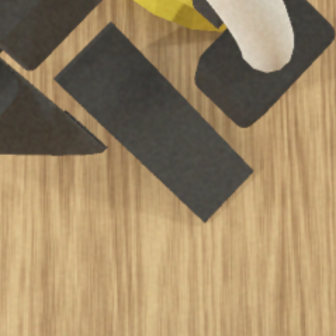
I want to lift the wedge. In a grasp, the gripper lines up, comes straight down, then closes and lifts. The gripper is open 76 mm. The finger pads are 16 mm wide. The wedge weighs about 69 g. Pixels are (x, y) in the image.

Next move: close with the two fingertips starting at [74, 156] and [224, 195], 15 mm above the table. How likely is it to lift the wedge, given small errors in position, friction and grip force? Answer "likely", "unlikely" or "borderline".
unlikely
